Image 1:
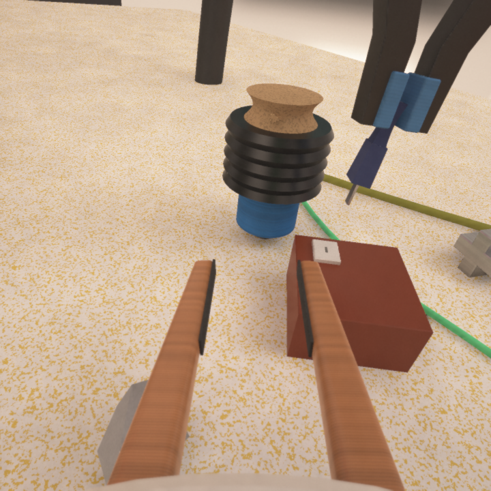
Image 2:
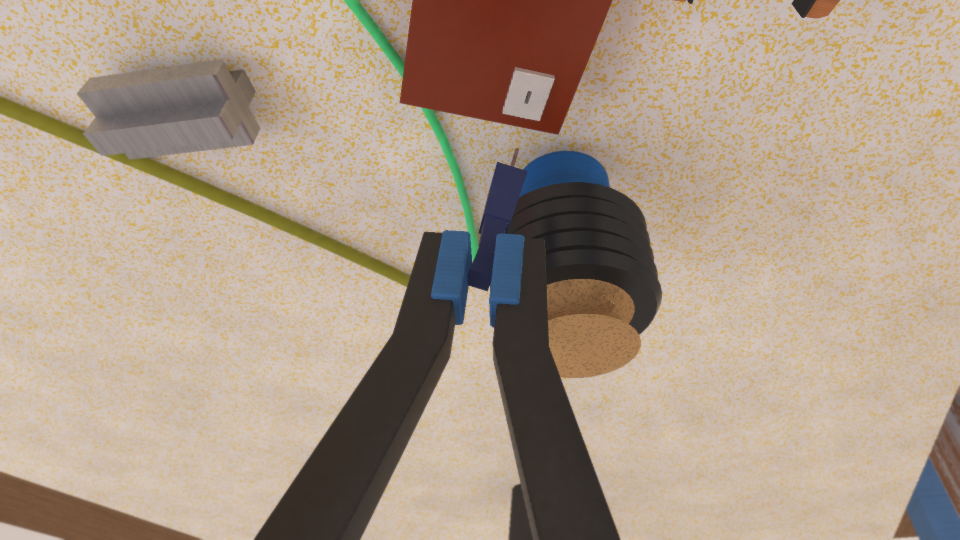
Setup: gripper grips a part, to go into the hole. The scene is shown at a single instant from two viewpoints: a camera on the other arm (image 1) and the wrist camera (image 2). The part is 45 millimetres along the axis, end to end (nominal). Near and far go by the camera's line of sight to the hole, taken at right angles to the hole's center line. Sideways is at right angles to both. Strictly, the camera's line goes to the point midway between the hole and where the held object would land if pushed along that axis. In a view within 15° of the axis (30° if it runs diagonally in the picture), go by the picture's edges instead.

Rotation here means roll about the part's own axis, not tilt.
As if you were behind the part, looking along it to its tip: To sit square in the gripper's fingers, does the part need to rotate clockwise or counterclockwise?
counterclockwise
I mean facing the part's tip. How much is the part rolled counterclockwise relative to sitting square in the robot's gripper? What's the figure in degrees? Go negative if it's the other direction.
12
